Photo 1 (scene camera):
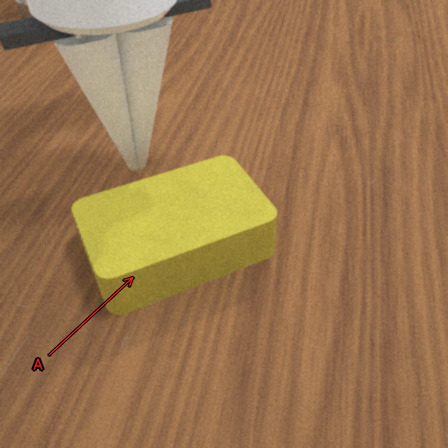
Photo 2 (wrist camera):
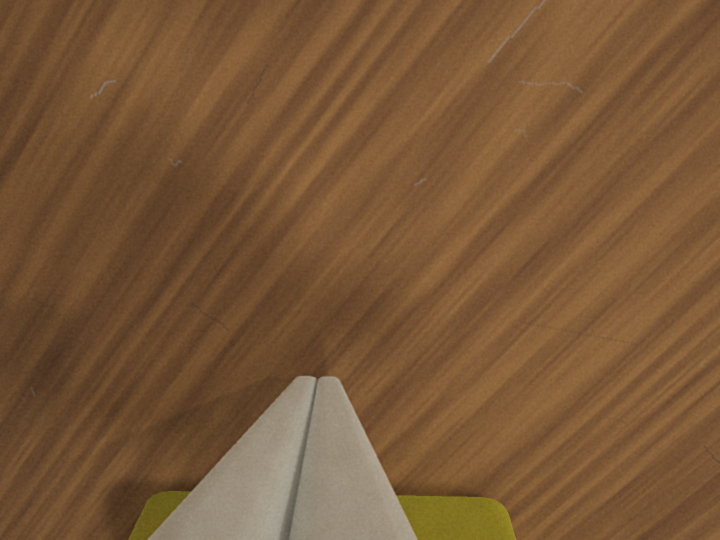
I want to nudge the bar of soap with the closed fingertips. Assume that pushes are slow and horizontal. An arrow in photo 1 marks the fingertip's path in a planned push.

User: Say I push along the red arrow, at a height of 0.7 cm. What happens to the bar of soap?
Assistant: It slides along with almost no turn.

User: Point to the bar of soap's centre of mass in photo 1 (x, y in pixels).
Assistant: (175, 228)
